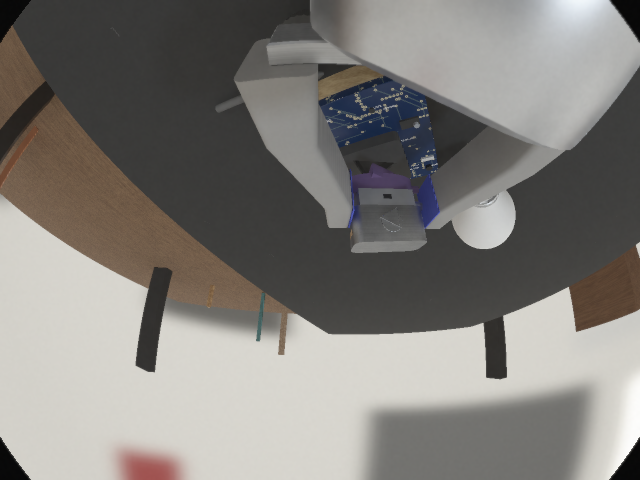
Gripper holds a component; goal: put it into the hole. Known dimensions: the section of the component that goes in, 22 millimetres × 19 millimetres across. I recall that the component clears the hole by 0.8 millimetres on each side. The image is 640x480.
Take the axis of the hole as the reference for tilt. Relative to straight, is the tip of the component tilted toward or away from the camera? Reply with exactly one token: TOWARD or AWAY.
TOWARD
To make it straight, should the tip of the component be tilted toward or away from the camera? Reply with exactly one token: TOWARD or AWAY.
AWAY
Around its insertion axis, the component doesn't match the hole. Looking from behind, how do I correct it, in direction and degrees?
Counter-clockwise by 30°
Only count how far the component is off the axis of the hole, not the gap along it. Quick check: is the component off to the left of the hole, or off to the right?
It's off to the right.
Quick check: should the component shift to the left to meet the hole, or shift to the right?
It should shift to the left.
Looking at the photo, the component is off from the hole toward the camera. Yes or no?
Yes
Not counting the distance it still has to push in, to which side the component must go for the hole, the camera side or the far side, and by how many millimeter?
To the far side, 10 mm.
